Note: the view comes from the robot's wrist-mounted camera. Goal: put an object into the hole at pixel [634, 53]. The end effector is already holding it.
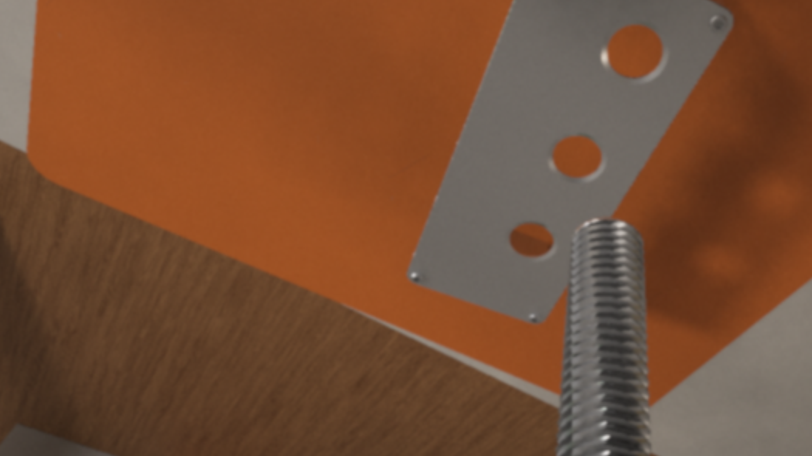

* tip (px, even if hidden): (607, 242)
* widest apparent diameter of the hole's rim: 57 px
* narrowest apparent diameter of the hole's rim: 53 px
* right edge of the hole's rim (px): (663, 52)
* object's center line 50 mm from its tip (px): (604, 399)
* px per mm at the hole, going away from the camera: 2.7
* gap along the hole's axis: 88.1 mm
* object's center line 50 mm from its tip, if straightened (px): (604, 391)
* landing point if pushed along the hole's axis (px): (609, 91)
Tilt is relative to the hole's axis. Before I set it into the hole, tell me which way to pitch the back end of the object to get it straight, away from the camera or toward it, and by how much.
Toward the camera by 3.4°
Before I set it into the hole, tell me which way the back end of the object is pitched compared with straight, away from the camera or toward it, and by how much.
Away from the camera by 3.4°
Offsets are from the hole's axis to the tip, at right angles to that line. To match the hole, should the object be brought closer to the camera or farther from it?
Closer
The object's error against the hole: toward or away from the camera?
Away
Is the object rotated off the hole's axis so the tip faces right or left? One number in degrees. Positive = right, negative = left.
+0.1
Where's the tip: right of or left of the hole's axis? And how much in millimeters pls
left, 9.5 mm
